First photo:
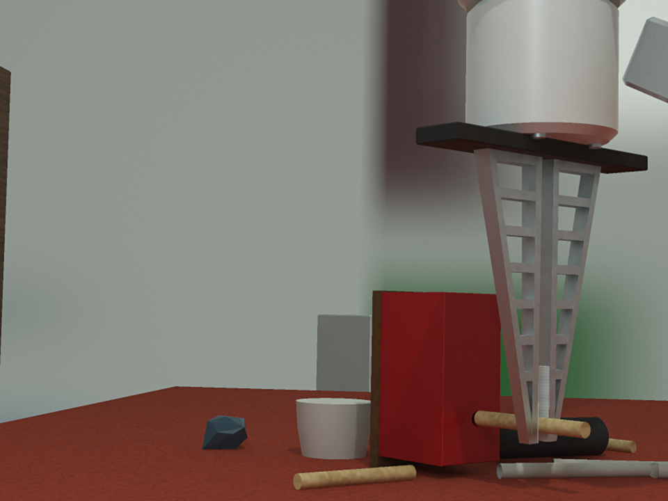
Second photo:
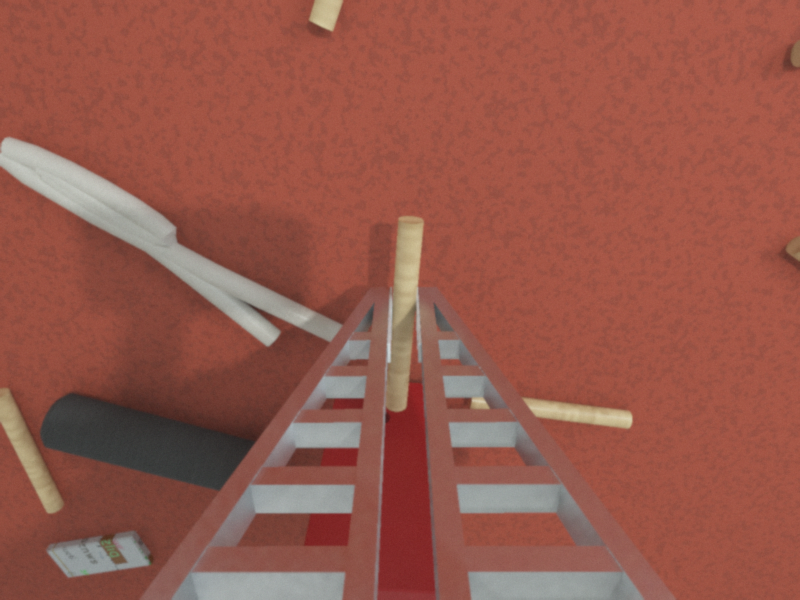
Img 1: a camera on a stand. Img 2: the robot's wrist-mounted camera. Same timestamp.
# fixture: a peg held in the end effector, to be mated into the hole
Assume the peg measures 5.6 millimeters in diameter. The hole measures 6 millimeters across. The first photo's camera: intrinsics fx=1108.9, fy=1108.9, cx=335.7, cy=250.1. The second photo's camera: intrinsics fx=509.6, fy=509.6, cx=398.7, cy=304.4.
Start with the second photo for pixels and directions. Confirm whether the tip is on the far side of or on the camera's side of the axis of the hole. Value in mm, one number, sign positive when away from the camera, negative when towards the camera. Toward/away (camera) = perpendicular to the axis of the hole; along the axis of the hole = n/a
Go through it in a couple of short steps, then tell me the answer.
The second photo: tip at [395, 404], hole at [379, 417]
The first photo: tip at [479, 417], hole at [477, 419]
Let g be the gap along the axis, d the offset away from the second photo's camera, and s the offset to the right in the second photo
s ≈ 4.2 mm
In the second photo it looks 3.5 mm out along the axis: 0.77 g + 0.64 d - 0.01 s = 3.5
In the first photo it looks -0.5 mm across the axis (down is positive): 0.99 d + 0.11 s = -0.5
Solving: g = 5.4 mm, d = -1.0 mm
So: -1.0
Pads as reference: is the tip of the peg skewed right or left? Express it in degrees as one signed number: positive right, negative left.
-4
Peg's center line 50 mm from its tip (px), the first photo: [583, 429]
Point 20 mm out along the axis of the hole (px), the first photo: [515, 423]
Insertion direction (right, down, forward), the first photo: [-0.62, 0.03, 0.78]
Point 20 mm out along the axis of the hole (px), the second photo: [383, 355]
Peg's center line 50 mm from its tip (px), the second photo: [410, 224]
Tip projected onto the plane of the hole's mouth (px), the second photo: [394, 420]
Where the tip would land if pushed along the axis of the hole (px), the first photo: [469, 416]
